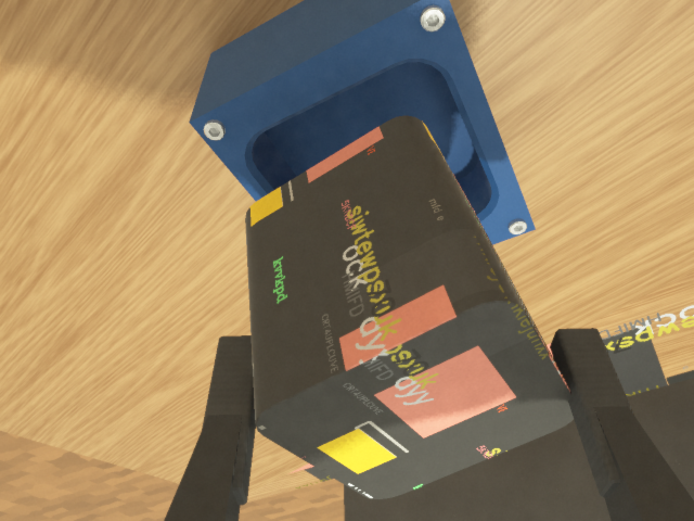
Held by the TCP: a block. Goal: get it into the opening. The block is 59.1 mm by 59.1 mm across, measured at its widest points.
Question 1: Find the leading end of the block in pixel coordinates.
[370, 227]
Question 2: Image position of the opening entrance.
[376, 181]
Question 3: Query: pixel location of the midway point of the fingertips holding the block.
[407, 341]
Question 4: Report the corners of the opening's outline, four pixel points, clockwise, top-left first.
[237, 148], [433, 51], [500, 210], [336, 272]
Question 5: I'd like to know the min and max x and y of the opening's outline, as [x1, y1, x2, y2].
[237, 51, 500, 272]
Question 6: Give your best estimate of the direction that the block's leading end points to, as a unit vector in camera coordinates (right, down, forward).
[-0.16, -0.68, 0.72]
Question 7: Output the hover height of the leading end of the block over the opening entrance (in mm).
20 mm
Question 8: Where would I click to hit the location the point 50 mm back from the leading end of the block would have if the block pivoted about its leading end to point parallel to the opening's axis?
[381, 364]
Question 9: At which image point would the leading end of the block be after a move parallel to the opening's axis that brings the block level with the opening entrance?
[367, 187]
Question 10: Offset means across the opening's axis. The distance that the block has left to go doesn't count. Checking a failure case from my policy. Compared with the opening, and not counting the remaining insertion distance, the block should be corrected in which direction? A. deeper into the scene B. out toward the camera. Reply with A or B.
B
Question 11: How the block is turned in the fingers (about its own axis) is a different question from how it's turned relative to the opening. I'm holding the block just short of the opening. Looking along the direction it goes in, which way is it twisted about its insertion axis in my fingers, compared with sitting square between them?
Counterclockwise
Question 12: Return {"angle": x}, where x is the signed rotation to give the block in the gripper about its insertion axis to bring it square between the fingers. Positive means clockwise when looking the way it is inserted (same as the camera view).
{"angle": 30}
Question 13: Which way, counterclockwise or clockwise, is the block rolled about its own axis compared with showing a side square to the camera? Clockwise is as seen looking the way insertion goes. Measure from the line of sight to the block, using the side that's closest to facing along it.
Counterclockwise
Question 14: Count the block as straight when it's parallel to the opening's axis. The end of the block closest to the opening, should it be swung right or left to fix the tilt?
It should be swung right.
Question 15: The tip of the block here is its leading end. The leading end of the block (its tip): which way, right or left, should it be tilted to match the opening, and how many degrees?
Right, 8°
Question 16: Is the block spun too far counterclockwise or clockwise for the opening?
Counterclockwise
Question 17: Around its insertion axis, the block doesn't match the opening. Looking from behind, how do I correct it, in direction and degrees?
Clockwise by 3°
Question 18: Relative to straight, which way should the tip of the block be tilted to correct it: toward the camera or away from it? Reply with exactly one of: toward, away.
toward
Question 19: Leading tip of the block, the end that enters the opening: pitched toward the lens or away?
Away
